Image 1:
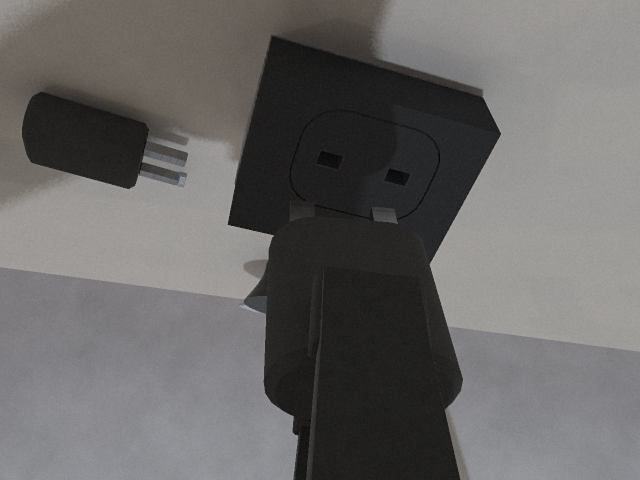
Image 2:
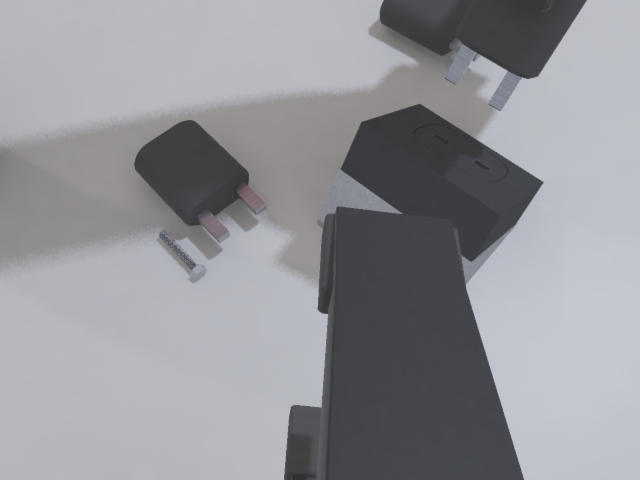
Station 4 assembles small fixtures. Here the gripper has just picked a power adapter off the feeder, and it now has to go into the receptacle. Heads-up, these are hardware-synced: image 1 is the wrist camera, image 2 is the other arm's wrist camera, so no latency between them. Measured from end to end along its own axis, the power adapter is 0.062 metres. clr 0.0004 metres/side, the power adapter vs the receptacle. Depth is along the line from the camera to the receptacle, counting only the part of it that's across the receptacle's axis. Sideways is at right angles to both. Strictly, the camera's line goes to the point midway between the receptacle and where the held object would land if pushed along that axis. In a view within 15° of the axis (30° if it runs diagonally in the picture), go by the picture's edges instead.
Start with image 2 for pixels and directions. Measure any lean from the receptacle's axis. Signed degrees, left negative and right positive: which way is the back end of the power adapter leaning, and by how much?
+2°

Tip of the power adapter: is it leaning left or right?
Left.

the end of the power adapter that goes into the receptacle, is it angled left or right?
left

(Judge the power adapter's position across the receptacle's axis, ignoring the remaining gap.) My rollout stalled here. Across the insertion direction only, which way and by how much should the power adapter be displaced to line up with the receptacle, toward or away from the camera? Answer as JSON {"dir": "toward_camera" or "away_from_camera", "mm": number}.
{"dir": "toward_camera", "mm": 3}

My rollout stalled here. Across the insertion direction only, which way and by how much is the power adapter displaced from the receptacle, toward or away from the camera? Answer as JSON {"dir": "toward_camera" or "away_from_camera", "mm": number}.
{"dir": "away_from_camera", "mm": 3}

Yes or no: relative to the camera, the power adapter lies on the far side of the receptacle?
Yes

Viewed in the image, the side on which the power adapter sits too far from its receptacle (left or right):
Left

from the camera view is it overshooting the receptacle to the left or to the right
to the left

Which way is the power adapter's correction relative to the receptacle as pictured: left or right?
Right
